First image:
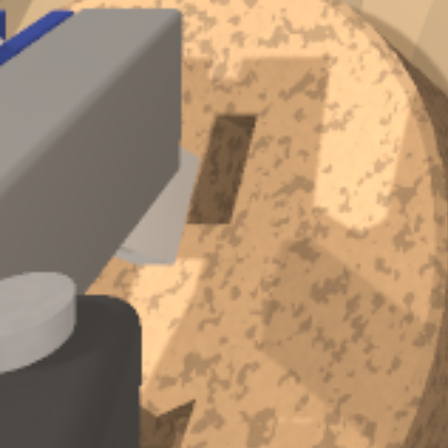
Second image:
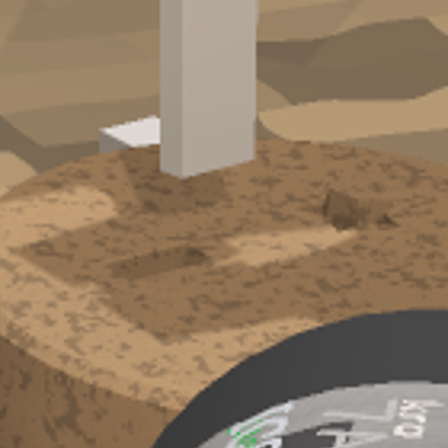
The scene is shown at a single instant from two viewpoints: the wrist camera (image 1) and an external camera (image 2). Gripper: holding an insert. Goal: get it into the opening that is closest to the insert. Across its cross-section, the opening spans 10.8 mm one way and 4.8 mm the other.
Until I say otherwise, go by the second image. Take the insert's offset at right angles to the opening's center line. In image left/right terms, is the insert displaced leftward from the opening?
No
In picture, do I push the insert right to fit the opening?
No
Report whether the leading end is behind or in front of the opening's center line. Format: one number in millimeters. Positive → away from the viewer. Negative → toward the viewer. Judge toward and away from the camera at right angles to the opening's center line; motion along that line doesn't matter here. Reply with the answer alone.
3.6
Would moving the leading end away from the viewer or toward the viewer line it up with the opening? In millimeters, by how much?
3.6 mm toward
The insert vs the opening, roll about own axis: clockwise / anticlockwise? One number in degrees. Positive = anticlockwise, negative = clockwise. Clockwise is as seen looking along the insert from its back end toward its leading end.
2
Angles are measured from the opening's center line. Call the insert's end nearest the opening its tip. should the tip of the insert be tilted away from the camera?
yes
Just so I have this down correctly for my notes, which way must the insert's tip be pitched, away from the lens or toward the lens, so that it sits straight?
Away
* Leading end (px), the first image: (170, 210)
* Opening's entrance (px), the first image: (222, 167)
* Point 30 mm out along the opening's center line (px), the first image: (82, 102)
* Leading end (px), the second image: (207, 164)
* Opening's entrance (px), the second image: (159, 260)
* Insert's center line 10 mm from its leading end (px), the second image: (208, 66)
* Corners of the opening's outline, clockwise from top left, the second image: (101, 262), (186, 241), (215, 257), (130, 280)
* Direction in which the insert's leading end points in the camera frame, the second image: [0.00, 0.88, 0.48]
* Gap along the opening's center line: 9.0 mm
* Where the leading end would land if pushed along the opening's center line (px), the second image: (201, 248)
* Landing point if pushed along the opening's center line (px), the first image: (208, 224)
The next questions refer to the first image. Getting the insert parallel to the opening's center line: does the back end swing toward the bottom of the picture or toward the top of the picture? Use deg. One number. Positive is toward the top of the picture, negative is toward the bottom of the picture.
-2
